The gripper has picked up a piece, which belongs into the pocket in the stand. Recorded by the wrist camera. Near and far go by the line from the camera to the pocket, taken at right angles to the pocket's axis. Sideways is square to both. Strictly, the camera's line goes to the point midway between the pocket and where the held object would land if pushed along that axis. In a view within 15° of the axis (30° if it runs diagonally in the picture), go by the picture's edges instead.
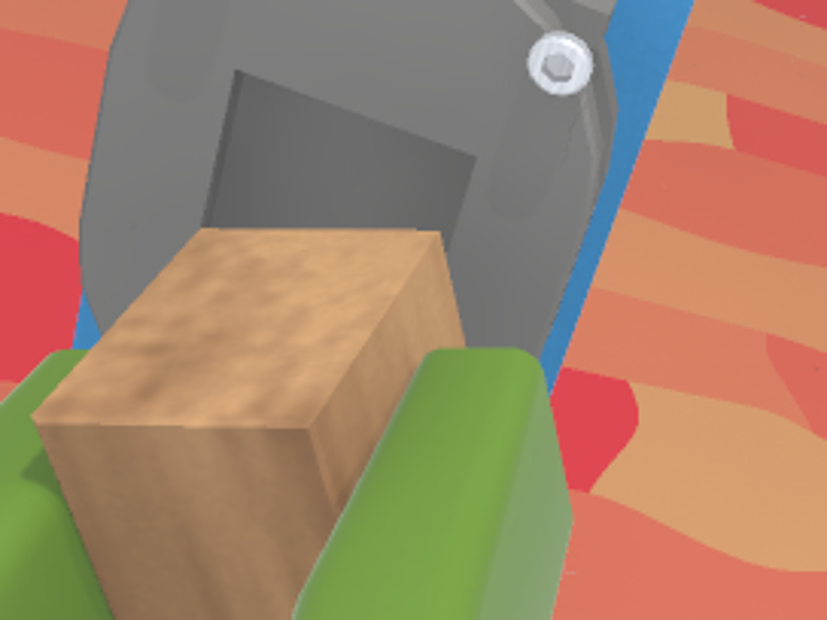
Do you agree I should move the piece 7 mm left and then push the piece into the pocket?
No. Swing the piece's tail end 2 degrees right and 4 degrees closer to the camera, pivoting on its leading end. Turn it 25 degrees clockwise, as seen from its tail end. Then make that move, and push it straight in.
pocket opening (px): [320, 253]
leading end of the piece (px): [361, 374]
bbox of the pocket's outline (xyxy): [174, 69, 477, 417]
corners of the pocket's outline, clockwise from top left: [235, 69], [477, 156], [396, 417], [174, 344]
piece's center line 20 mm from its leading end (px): [242, 558]
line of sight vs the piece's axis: 42 degrees
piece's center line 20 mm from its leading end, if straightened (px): [262, 552]
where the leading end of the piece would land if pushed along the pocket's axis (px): [402, 299]
